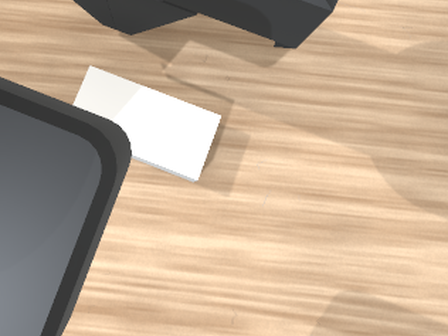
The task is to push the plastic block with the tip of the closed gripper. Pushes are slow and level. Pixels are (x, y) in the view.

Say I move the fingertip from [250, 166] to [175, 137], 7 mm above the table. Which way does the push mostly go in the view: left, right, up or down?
left

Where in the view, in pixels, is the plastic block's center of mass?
[142, 124]

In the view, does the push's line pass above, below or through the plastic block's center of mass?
Through it

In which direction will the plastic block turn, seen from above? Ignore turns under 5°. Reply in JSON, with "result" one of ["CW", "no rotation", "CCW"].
{"result": "no rotation"}
